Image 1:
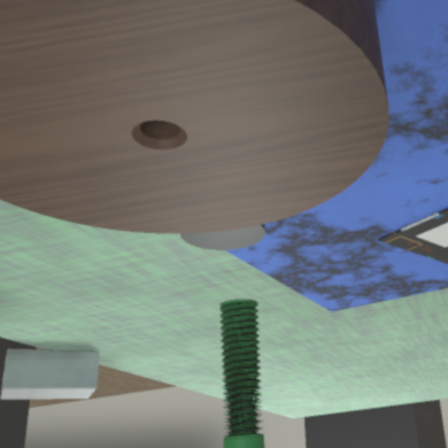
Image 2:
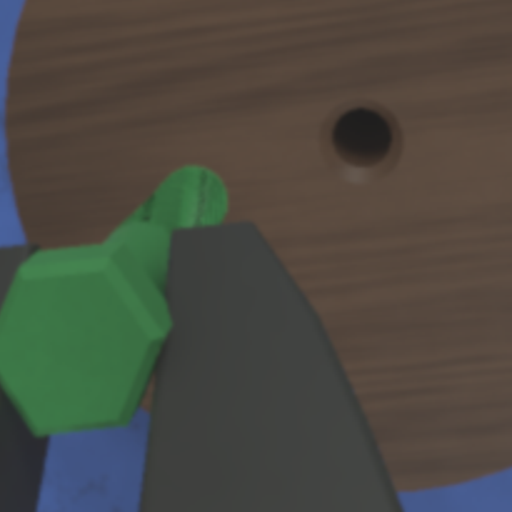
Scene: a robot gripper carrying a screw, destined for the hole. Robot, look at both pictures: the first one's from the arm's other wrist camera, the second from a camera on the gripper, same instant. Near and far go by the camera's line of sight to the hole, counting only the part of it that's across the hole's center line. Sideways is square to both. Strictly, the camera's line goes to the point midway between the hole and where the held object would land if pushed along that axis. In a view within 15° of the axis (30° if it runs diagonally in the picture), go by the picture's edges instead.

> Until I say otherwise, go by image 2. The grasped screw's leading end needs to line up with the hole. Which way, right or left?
right
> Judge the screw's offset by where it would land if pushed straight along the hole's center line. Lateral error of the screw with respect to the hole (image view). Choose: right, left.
Left
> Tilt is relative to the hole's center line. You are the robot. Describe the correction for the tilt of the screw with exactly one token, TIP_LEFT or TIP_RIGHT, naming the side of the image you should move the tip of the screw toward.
TIP_LEFT
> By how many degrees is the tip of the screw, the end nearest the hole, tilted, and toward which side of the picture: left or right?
2.2° to the right
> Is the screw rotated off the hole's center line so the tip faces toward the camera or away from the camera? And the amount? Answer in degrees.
away, 5.6°
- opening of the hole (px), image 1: [159, 135]
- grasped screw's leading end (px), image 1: [238, 302]
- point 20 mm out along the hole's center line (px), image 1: [156, 216]
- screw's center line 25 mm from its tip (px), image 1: [243, 430]
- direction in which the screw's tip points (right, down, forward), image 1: [-0.09, -0.95, 0.30]
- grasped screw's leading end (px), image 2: [194, 200]
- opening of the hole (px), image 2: [361, 141]
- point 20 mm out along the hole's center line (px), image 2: [350, 187]
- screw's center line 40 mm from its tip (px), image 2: [102, 310]
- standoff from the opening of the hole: 39.1 mm
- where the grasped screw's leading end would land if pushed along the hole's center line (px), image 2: [247, 108]
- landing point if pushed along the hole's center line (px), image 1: [235, 140]
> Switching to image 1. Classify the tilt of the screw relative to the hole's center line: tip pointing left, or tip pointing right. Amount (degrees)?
left, 1.3°
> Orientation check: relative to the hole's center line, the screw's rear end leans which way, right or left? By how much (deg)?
right, 1.3°
